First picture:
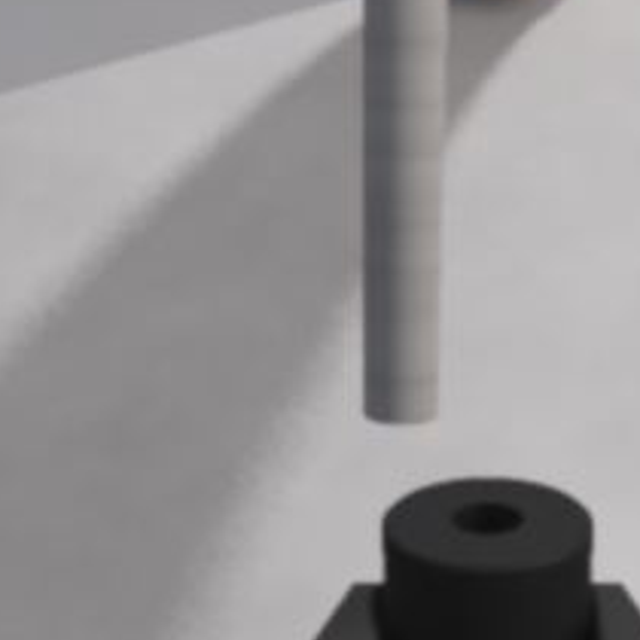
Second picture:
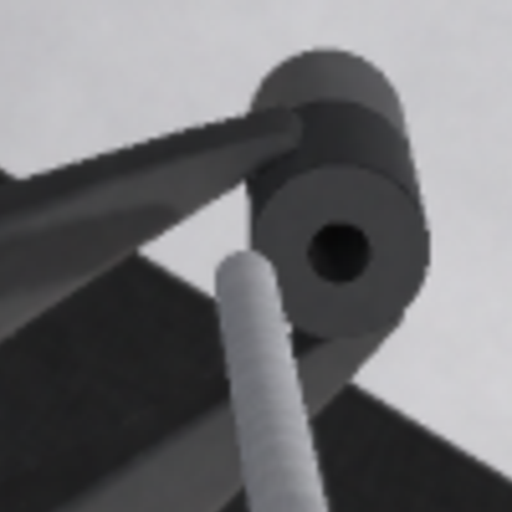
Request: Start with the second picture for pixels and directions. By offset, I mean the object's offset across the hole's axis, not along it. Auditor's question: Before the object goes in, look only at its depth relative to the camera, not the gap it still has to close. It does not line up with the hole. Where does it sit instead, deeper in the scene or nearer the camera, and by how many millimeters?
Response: Nearer the camera, 2.4 mm

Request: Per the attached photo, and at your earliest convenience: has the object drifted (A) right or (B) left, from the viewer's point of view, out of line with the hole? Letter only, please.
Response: B

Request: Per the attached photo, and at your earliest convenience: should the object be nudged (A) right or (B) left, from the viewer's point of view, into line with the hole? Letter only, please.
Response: A

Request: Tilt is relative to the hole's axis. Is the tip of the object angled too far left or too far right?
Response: Too far left

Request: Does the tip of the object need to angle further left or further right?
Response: Further right

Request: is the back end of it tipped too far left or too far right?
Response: right
